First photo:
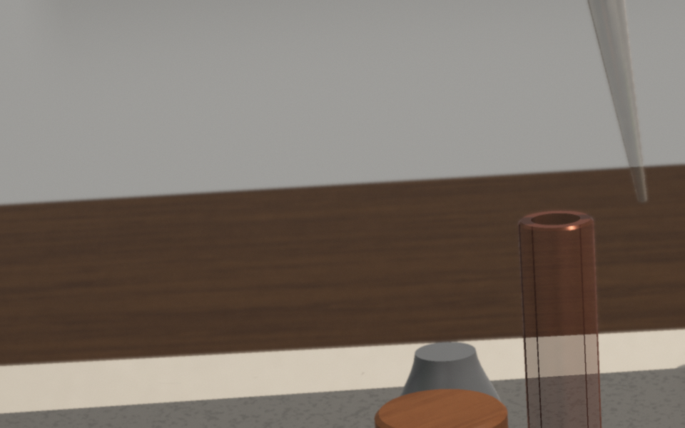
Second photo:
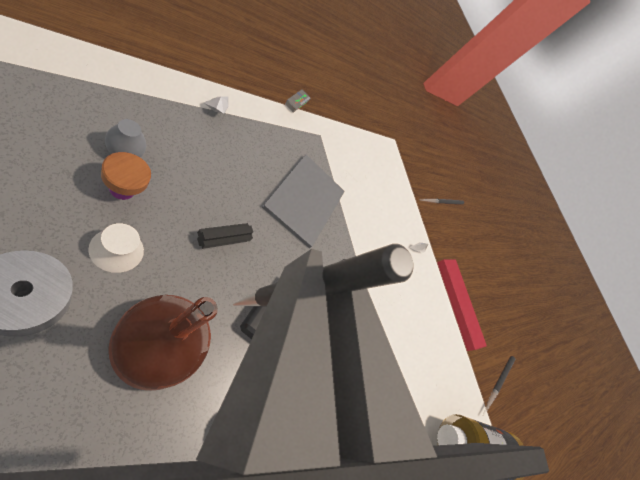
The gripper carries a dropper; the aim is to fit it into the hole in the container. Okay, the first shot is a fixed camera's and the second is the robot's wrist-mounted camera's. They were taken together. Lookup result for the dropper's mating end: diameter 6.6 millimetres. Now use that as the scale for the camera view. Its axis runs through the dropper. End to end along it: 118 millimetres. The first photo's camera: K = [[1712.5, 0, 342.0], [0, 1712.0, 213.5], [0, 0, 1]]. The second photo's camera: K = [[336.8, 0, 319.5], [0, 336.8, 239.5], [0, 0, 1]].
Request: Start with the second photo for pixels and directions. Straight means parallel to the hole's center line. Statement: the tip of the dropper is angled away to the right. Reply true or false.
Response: true

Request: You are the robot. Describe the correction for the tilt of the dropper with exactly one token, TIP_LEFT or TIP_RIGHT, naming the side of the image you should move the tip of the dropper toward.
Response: TIP_LEFT

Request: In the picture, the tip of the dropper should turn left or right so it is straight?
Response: left

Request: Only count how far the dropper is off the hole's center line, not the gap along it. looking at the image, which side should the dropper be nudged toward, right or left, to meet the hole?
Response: left

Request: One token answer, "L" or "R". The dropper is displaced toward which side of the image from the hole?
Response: R

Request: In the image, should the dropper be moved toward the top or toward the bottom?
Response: Bottom

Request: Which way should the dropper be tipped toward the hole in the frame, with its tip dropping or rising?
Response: dropping
